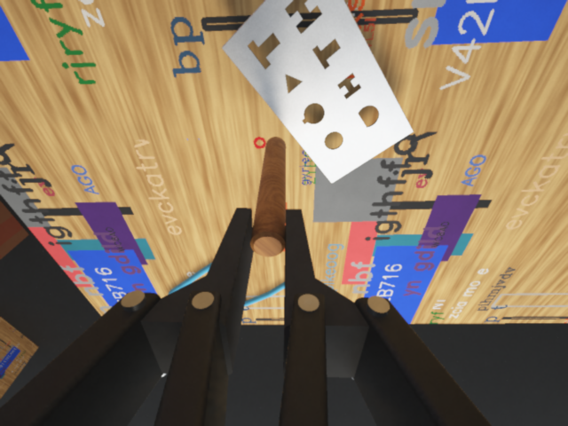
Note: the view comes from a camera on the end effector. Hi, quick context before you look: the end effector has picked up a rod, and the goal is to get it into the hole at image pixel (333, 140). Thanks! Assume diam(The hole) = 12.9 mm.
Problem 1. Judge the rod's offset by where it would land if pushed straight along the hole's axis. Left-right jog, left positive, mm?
-37.4 mm
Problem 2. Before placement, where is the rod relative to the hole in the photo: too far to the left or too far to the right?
It's too far to the left.
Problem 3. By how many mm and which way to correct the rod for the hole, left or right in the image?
37.4 mm right
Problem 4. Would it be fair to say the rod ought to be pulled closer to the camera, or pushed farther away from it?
pushed
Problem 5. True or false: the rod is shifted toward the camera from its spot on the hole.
True
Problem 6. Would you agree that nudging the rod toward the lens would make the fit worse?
Yes
